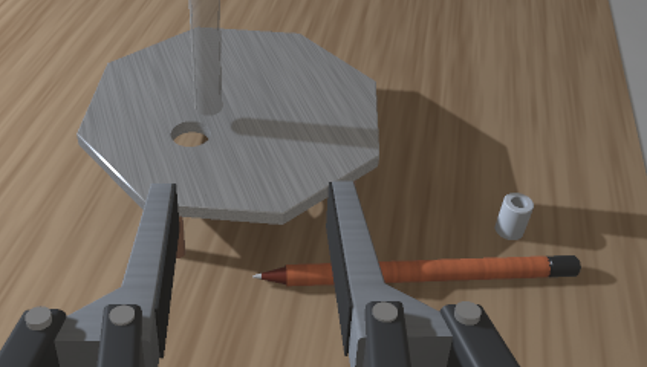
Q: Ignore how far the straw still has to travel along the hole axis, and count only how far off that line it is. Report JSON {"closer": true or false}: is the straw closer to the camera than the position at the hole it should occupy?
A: {"closer": false}
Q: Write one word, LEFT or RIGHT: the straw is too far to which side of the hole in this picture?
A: RIGHT
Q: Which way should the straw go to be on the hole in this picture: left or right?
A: left
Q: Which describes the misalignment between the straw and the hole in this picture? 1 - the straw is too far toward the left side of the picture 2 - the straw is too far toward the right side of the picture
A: 2
